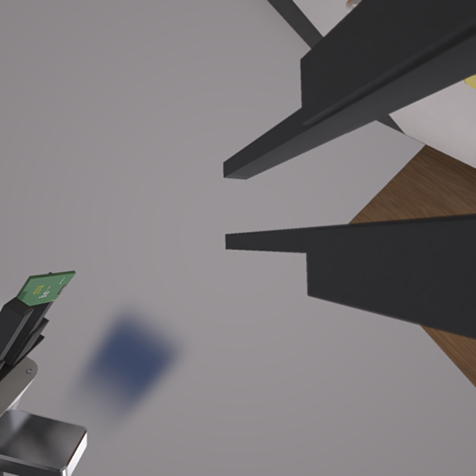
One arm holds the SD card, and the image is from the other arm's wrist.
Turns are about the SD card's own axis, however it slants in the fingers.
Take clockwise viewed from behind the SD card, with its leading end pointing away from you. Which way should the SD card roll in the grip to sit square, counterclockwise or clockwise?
clockwise
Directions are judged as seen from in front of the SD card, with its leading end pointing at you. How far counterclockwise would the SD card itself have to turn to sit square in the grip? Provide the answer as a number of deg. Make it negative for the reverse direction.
31.4
